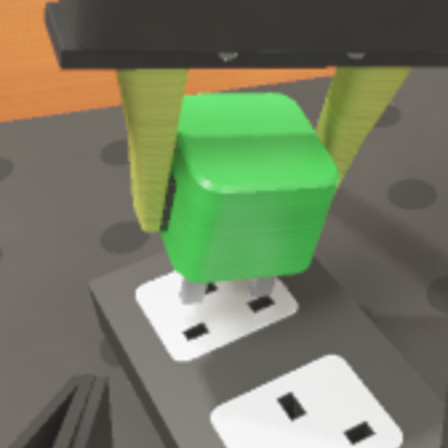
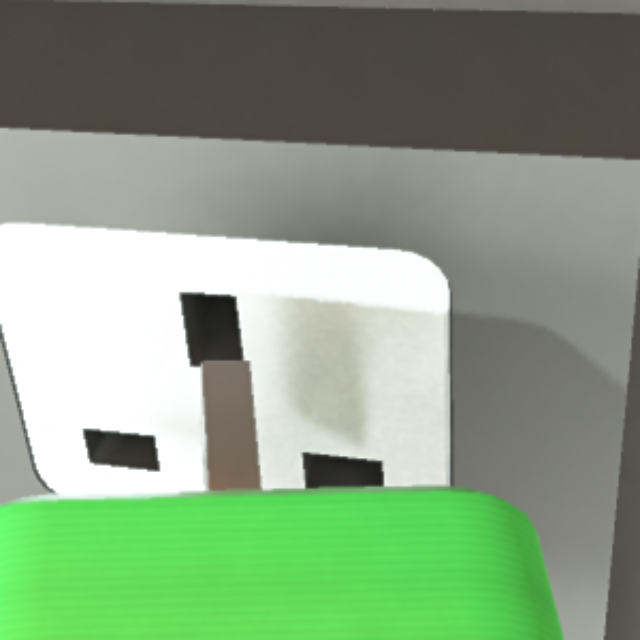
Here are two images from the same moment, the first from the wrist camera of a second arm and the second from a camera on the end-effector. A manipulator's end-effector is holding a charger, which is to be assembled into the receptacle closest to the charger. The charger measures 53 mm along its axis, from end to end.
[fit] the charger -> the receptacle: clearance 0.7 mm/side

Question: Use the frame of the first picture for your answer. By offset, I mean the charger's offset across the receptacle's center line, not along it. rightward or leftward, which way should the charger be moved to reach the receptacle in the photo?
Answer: leftward
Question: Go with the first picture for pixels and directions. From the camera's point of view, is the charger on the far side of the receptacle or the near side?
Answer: The far side
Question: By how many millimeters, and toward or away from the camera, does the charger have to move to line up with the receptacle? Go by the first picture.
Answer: 3 mm toward the camera.
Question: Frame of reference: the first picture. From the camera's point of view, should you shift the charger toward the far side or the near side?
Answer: The near side
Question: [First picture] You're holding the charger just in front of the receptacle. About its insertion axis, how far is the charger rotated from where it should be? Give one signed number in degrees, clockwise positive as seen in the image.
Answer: +8°
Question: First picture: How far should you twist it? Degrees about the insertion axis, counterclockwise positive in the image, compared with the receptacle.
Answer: +8
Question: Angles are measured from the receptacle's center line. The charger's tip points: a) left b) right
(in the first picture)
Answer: a
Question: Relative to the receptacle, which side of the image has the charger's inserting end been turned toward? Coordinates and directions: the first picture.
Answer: Left
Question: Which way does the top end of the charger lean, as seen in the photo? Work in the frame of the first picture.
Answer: Right
